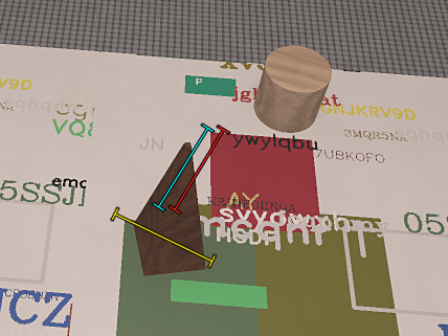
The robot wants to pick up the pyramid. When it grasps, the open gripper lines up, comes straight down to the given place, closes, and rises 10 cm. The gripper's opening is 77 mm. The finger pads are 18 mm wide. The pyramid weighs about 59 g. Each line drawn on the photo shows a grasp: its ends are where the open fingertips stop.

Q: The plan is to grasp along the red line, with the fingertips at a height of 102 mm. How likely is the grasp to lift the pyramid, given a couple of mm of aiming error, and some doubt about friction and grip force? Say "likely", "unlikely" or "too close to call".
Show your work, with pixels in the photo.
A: Open fingertips: (174, 209) and (223, 129)
Way in: clear.
The fingers overlap it by 16 mm from their tips.
They meet a corner or a slope.
That's too steep for friction to hold.
Answer: unlikely
